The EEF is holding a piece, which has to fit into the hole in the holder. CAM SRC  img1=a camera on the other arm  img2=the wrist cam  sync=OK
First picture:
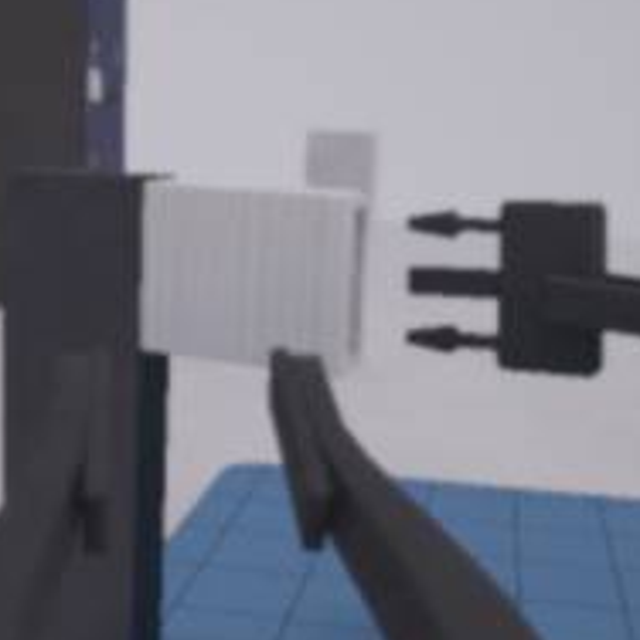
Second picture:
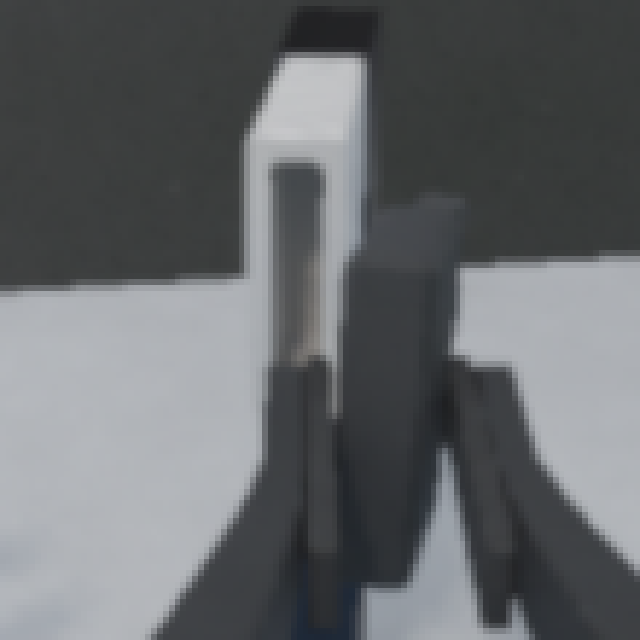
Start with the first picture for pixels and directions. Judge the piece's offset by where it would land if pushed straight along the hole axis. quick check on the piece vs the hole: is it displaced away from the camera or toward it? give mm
away from the camera, 15 mm
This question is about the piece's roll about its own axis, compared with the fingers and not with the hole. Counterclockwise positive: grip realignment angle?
+3°
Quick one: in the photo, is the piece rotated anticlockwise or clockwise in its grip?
It's rotated clockwise in its grip.
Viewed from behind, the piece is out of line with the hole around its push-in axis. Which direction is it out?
Clockwise
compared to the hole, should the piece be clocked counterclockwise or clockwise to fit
counterclockwise
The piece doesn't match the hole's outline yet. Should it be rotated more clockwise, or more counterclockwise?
It should be rotated more counterclockwise.
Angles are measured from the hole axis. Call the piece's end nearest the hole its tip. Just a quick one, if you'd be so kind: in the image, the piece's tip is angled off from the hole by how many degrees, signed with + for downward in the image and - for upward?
+3°
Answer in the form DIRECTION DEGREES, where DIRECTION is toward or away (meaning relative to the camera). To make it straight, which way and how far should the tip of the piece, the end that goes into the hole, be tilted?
toward 8
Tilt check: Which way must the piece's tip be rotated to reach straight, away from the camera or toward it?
The tip must be rotated 8° toward the camera.
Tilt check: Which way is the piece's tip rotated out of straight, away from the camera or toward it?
The tip is rotated 8° away from the camera.
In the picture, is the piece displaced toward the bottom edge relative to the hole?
No
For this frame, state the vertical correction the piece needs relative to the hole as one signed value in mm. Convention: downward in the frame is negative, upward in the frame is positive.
-2 mm
